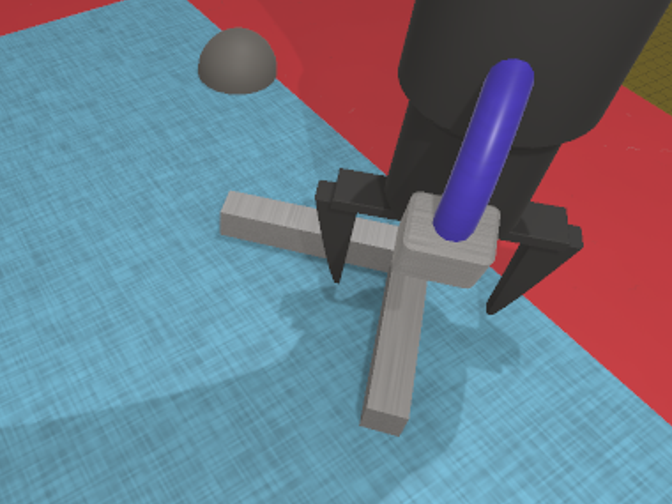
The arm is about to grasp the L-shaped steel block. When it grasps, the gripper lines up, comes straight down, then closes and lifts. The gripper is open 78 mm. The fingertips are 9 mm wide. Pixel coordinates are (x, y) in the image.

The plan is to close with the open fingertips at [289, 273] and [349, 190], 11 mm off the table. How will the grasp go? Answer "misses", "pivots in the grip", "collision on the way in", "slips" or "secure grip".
pivots in the grip
